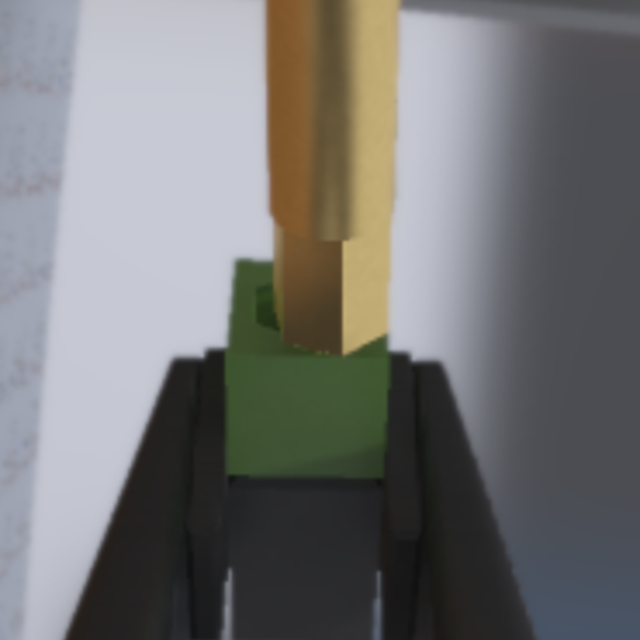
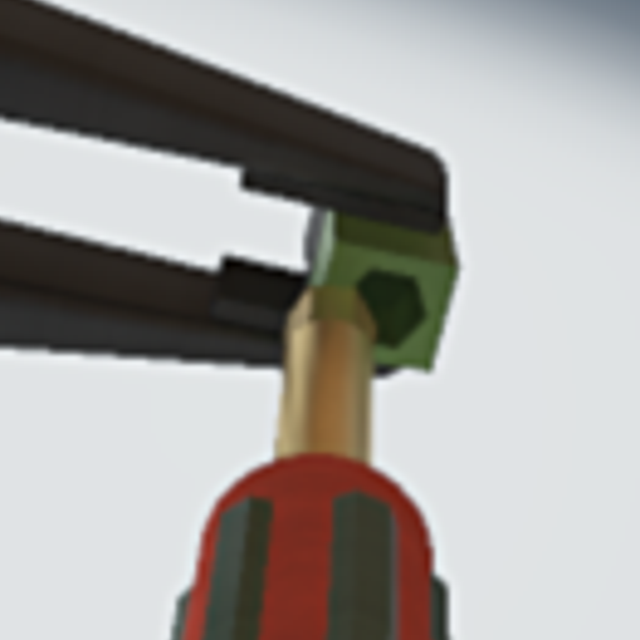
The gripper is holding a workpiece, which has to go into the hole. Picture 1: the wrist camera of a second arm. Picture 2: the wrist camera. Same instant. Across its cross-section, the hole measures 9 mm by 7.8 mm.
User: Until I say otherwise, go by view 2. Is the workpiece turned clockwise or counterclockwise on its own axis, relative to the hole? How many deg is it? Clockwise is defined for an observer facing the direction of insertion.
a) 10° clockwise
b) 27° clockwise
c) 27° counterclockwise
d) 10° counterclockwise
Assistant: d
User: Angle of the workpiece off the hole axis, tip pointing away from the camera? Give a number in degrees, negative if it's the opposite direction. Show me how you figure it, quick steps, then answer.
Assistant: If it were straight, the workpiece would be seen about 24° from end-on
It's seen about 22° from end-on
Its tail end leans 24 - 22 = 2° towards the camera, so its tip points away from the camera
So: 2
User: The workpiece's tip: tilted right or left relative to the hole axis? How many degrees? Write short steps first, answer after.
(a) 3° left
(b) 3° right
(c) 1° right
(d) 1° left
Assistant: Tip at [331, 320]
50 mm back along its center line: [315, 571]
If it were straight, that would be at [346, 588]
The difference has a component of 29.2 px left
At about 13.27 px/mm, that's 29.2 / 13.27 = 2.2 mm
Its tail end leans asin(2.2 / 50) = 3° that way, so its tip points right
So: b
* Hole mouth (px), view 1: [308, 305]
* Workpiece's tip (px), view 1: [330, 325]
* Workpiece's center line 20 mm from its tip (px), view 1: [332, 72]
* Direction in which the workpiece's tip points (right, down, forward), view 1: [0.01, 0.90, 0.44]
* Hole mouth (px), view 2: [383, 308]
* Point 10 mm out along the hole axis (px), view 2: [388, 352]
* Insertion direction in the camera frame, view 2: [0.02, -0.44, 0.90]
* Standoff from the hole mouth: 1.7 mm
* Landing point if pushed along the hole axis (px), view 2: [331, 313]
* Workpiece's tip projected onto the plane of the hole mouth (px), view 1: [330, 344]
